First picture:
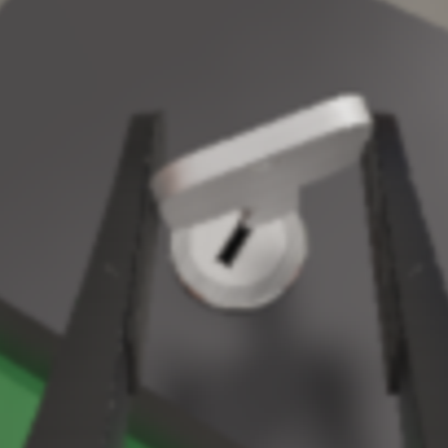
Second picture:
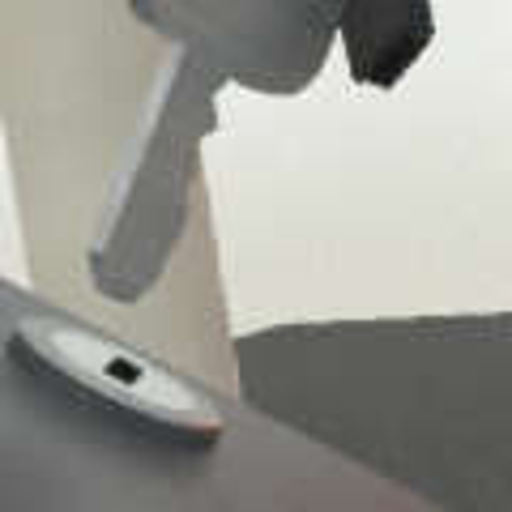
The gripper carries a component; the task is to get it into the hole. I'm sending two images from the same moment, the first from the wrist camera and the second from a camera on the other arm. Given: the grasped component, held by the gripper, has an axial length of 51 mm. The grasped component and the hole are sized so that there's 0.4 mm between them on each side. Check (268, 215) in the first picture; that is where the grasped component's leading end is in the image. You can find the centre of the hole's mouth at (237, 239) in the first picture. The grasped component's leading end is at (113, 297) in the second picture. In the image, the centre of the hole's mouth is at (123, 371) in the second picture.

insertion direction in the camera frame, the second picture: [-0.47, 0.88, 0.09]
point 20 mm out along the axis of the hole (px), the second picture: (223, 179)
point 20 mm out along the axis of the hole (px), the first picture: (236, 177)
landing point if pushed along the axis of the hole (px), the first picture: (268, 234)
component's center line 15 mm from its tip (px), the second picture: (173, 145)
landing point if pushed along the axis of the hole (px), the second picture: (82, 357)

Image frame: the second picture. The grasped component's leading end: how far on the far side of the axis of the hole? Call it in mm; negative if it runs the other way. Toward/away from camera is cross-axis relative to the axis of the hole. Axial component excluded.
-3

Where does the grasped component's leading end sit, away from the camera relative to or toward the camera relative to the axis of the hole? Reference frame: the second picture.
toward

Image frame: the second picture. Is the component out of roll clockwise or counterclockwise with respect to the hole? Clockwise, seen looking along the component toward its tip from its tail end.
clockwise
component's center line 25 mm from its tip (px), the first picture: (265, 184)

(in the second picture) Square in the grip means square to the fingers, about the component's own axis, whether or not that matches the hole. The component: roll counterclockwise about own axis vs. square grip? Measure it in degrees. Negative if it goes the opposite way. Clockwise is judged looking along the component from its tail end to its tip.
+21.0
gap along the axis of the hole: 6 mm
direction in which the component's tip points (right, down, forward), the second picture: [-0.35, 0.92, -0.18]

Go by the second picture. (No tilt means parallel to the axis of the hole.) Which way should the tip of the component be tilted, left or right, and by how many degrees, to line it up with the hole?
Left, 6.0 degrees

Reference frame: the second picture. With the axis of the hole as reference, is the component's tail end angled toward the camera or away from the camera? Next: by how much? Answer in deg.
away, 15.8°

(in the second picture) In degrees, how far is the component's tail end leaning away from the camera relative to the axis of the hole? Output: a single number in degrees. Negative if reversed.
+15.8
